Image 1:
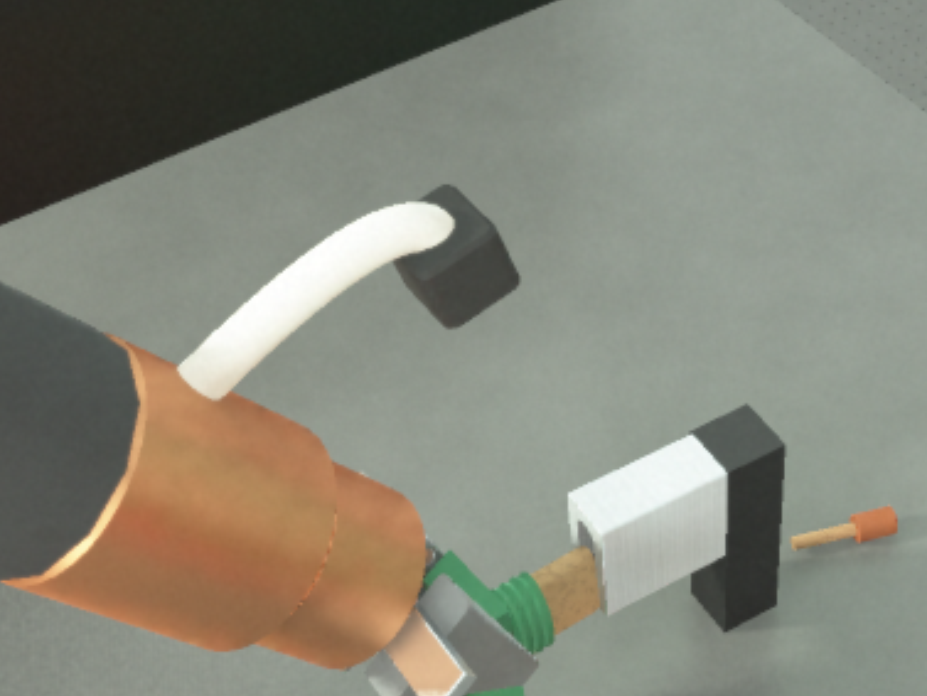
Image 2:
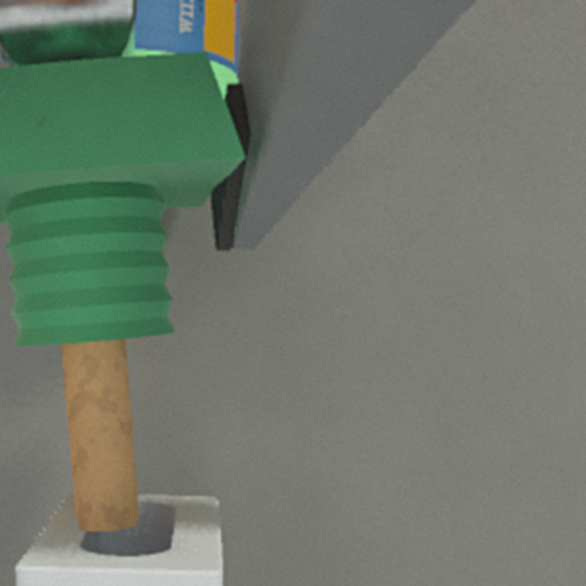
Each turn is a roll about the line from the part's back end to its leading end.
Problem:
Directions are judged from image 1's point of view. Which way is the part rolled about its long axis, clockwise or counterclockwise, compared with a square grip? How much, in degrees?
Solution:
1.9° clockwise
